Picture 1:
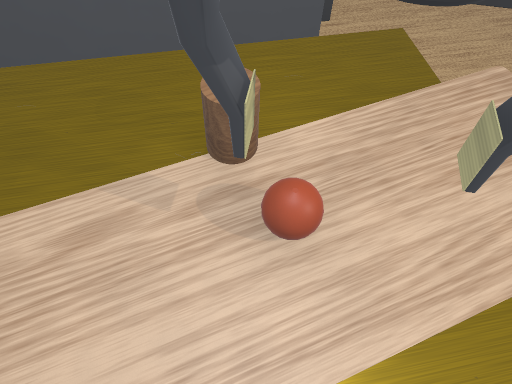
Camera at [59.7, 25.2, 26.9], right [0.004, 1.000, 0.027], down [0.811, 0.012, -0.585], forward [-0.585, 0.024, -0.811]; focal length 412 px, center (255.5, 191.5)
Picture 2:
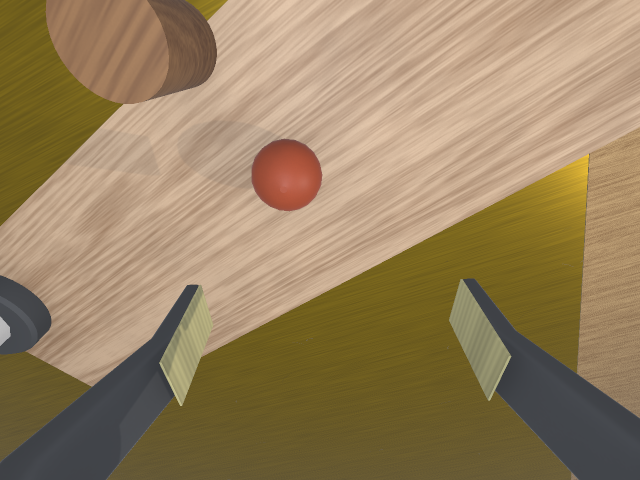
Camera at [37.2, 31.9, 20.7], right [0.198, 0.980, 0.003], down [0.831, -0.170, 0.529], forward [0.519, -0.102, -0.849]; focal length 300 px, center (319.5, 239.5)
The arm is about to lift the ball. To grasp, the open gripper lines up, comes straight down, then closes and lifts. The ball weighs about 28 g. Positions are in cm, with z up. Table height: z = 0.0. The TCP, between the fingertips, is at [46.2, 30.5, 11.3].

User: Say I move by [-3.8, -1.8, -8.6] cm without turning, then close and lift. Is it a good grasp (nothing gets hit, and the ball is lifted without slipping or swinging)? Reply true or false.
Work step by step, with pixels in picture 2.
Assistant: Open fingertips: [199, 164] and [372, 160]
Their height above the table: 2.7 cm
Way in: clear.
The fingers overlap it by 1.8 cm from their tips.
Width at the pads: 4.3 cm
Once gripped, the pads press on it about 10° from head-on.
Weight: about 28 g
Center of mass: [287, 175], 1.0 cm horizontally from the middle of where it's gripped
The pads can hold that.
Answer: true

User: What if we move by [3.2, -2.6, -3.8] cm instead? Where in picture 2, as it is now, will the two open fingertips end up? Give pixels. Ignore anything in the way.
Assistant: [208, 305] and [384, 301]

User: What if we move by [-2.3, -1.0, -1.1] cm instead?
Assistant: [171, 251] and [421, 246]

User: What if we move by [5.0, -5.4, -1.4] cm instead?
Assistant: [159, 365] and [343, 361]

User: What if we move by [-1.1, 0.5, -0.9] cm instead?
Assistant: [214, 270] and [458, 264]
